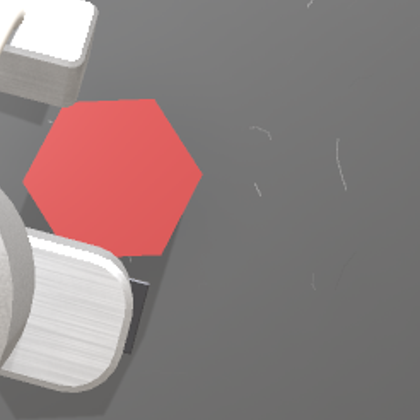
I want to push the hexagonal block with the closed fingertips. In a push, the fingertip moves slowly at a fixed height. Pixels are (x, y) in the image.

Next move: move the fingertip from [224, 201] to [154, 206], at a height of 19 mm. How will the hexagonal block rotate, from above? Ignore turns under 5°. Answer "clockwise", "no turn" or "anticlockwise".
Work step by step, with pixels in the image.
In the image, it goes mostly left.
The center of mass is at [112, 179].
The push's line passes below the center of mass.
Pushing left, below the center of mass, turns it clockwise.
Answer: clockwise
